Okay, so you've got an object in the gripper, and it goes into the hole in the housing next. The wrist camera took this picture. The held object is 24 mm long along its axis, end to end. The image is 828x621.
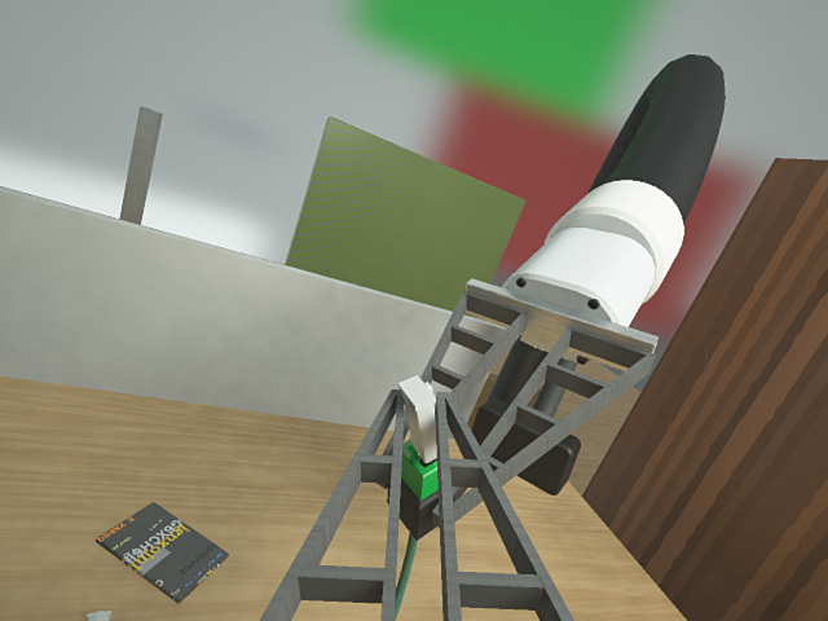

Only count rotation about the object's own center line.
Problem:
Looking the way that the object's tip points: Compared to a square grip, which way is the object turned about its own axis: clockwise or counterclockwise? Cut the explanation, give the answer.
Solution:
Counterclockwise
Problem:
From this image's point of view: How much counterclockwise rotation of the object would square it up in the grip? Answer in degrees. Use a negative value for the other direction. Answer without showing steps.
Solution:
-28
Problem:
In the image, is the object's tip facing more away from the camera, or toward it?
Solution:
Away
